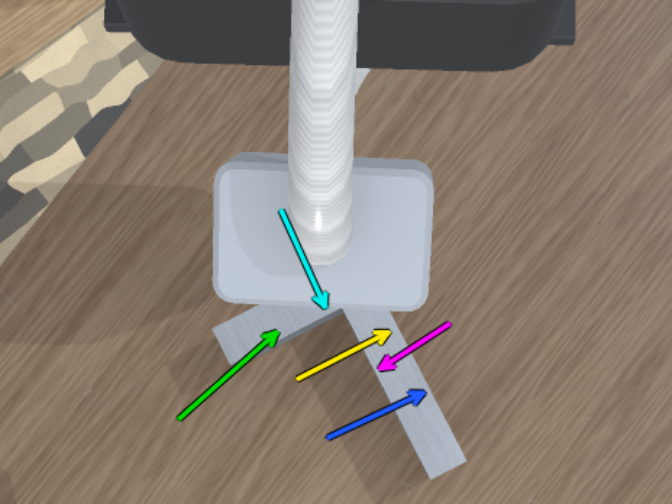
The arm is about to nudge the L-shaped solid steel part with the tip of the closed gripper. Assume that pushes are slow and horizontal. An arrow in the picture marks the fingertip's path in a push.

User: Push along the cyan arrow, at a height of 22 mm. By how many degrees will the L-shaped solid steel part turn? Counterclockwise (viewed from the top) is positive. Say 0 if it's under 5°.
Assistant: 0
